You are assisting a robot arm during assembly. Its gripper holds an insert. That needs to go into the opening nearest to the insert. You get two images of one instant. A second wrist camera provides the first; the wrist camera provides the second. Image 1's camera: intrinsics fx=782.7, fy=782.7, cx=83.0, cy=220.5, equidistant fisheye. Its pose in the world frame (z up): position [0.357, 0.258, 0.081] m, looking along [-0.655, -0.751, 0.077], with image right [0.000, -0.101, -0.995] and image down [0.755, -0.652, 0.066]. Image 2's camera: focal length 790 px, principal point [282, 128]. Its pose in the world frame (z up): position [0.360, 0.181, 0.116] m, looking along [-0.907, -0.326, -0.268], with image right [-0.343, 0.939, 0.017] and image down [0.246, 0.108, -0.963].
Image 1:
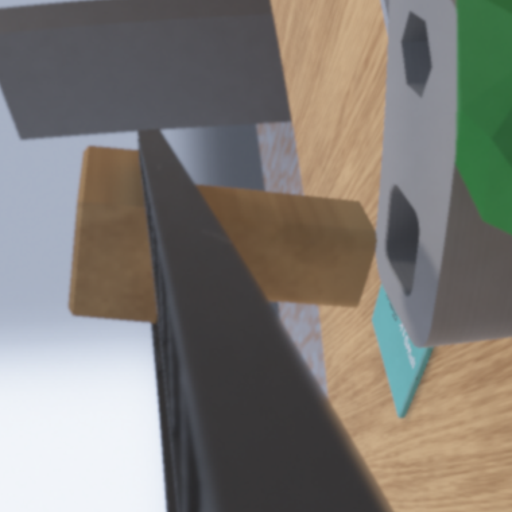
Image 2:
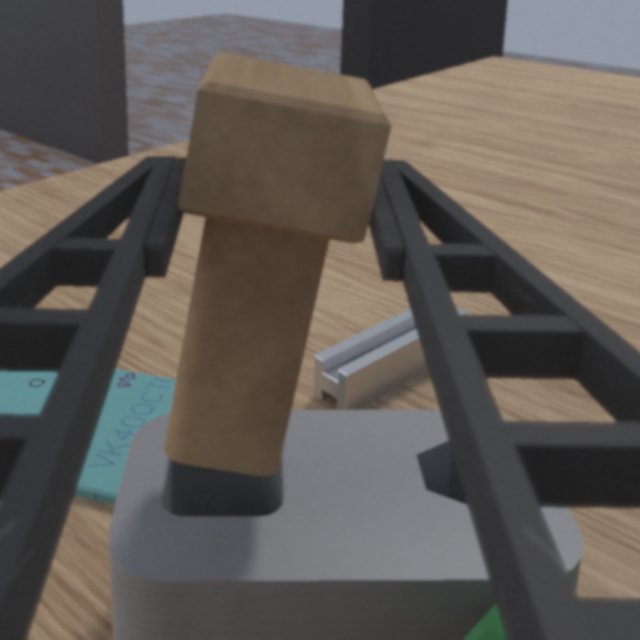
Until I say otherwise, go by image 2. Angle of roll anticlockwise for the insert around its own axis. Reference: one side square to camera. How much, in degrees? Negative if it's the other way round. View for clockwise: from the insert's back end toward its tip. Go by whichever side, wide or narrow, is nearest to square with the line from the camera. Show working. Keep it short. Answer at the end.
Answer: Across its tip, its midline runs from [168, 422] to [279, 441]
Square to the camera, that would run from [169, 420] to [279, 443]
So it's rolled about 3° anticlockwise
Answer: 3
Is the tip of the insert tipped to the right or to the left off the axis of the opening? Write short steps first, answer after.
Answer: Tip at [224, 432]
50 mm back along its center line: [288, 114]
If it were straight, that would be at [223, 109]
The difference has a component of 65.0 px to the right
At about 7.46 px/mm, that's 65.0 / 7.46 = 8.7 mm
Its back end leans asin(8.7 / 50) = 10° that way, so its tip points to the left
Answer: left
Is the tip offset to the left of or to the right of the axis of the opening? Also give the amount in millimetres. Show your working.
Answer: Tip at [224, 432], opening at [225, 472]
Gap along the axis ≈ 10.7 mm
Pushed straight in, it lands at [224, 491]
Its miss has a component of 0.6 px to the left
Scale that way ≈ 6.41 px/mm
Offset = 0.6 / 6.41 = 0.1 mm
Answer: left, 0.1 mm
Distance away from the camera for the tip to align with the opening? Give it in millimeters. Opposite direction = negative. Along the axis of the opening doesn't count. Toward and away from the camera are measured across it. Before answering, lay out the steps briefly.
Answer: Image 2: tip at [224, 432], opening at [225, 472]
Image 1: tip at [356, 253], opening at [400, 239]
Let g be the gap along the axis, d the offset away from image 2's camera, and s the offset to the right in image 2
s ≈ -0.1 mm
In image 2 it looks 5.5 mm out along the axis: 0.78 g + 0.63 d = 5.5
In image 1 it looks 8.9 mm out along the axis: 0.95 g + 0.28 d - 0.15 s = 8.9
Solving: g = 10.7 mm, d = -4.5 mm
Answer: 4.5
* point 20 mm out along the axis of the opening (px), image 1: [306, 246]
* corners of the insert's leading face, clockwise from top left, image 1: [356, 195], [379, 238], [356, 314], [337, 267]
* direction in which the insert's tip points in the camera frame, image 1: [1.00, 0.09, -0.01]
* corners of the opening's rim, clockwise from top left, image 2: [173, 434], [281, 434], [284, 514], [159, 515]
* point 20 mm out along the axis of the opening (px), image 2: [224, 361]
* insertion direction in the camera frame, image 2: [-0.02, 0.96, 0.27]
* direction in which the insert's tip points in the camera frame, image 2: [-0.19, 0.95, 0.25]
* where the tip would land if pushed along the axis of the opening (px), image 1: [407, 249]
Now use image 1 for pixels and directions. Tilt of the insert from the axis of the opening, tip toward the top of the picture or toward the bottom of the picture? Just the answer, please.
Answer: down
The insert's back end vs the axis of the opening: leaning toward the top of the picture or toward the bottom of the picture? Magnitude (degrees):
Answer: up, 9°
